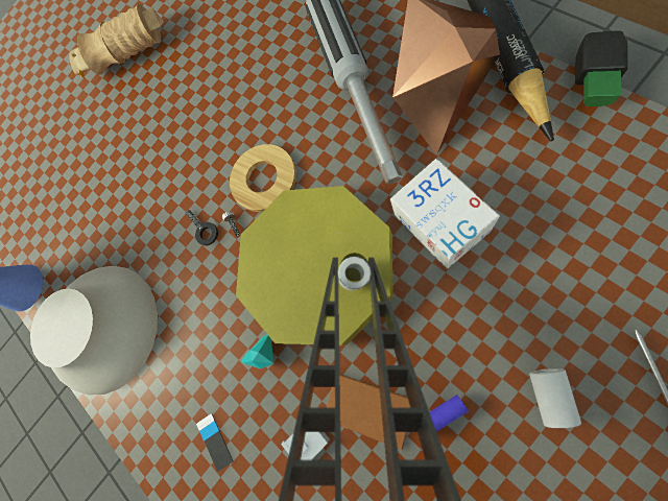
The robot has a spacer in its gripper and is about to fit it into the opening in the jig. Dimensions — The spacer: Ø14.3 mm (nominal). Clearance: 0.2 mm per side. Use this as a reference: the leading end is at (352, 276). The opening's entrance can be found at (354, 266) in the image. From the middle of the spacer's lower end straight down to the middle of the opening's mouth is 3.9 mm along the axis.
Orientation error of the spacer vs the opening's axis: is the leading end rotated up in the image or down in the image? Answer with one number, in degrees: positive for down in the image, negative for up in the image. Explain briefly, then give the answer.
Leading end at (352, 276)
20 mm back along its center line: (354, 273)
If it were straight, that would be at (343, 269)
The difference has a component of 3.9 px down in the image
At about 2.22 px/mm, that's 3.9 / 2.22 = 1.8 mm
Its back end leans asin(1.8 / 20) = 5° that way, so its leading end points up in the image
Answer: -5

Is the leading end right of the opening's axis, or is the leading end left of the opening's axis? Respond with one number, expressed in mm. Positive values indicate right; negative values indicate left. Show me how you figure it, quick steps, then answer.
Leading end at (352, 276), opening at (354, 266)
Gap along the axis ≈ 3.9 mm
Pushed straight in, it lands at (353, 277)
Its miss has a component of 0.5 px left
Scale that way ≈ 1.93 px/mm
Offset = 0.5 / 1.93 = 0.3 mm
Answer: -0.3

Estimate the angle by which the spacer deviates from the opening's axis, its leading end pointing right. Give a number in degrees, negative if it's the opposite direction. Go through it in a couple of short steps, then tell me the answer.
Leading end at (352, 276)
20 mm back along its center line: (354, 273)
If it were straight, that would be at (343, 269)
The difference has a component of 10.9 px right
At about 2.2 px/mm, that's 10.9 / 2.2 = 5.0 mm
Its back end leans asin(5.0 / 20) = 14° that way, so its leading end points left
Answer: -14

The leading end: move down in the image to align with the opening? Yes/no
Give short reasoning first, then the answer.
Leading end at (352, 276), opening at (354, 266)
Gap along the axis ≈ 3.9 mm
Pushed straight in, it lands at (353, 277)
Its miss has a component of 10.6 px down in the image
Scale that way ≈ 1.94 px/mm
Offset = 10.6 / 1.94 = 5.5 mm
Answer: No
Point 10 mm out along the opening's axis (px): (350, 263)
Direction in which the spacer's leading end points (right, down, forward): [0.00, 0.14, 0.99]
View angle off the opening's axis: 15 degrees
